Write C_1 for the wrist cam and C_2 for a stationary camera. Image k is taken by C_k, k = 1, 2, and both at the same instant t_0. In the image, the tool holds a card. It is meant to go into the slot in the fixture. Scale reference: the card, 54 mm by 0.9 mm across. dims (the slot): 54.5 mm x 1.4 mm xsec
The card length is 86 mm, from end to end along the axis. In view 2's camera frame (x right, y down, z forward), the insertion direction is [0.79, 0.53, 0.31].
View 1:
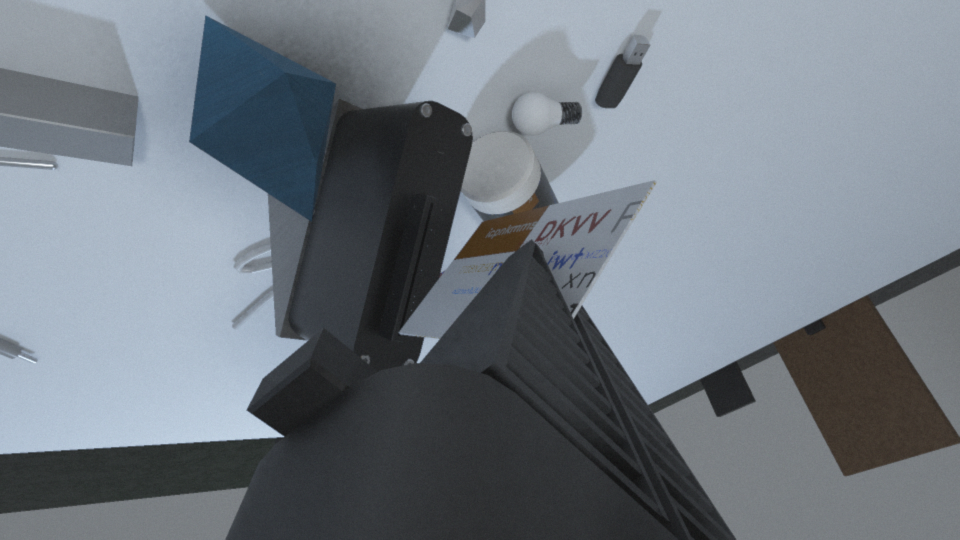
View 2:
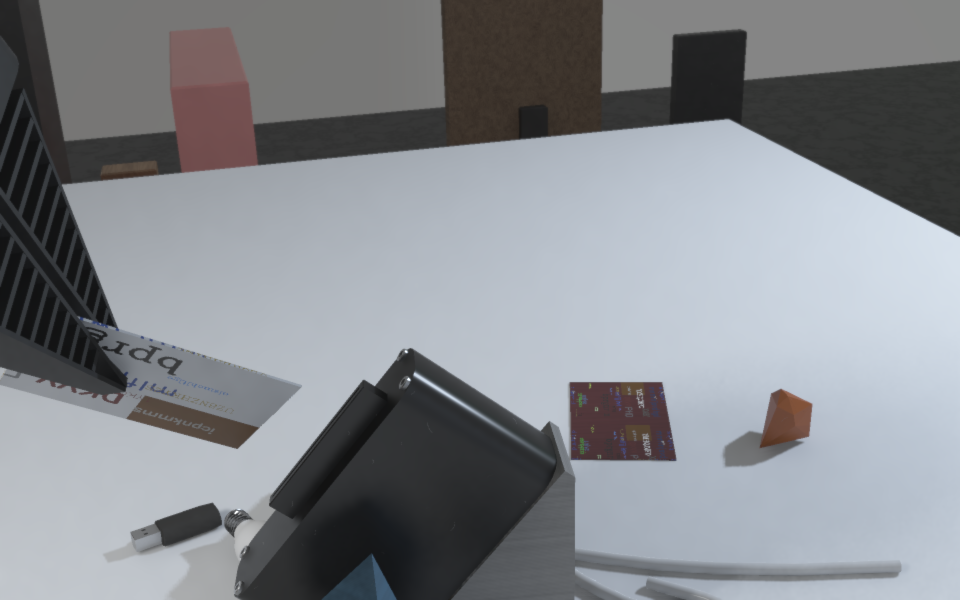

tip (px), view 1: (442, 275)
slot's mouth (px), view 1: (415, 269)
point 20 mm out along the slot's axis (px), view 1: (446, 277)
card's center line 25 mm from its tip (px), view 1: (477, 272)
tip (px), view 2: (268, 418)
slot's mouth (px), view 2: (315, 443)
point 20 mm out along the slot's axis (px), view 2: (268, 415)
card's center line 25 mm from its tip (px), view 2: (201, 399)
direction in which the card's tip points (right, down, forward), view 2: [0.84, 0.31, 0.45]
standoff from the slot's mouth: 19.4 mm
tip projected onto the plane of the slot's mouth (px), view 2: (314, 445)
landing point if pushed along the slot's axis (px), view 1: (413, 267)

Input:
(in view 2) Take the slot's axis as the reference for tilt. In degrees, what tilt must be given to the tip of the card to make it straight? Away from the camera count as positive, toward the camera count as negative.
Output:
-7°

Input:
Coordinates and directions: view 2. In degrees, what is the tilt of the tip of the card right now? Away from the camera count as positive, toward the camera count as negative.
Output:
+7°

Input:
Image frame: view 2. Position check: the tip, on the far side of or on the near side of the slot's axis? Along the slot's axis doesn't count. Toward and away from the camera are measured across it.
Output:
near side

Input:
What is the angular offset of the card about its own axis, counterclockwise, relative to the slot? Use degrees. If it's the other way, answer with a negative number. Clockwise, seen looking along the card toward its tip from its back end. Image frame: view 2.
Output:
-30

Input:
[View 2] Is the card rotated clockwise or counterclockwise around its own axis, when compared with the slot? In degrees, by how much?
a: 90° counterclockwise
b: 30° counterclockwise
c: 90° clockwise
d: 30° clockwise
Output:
d
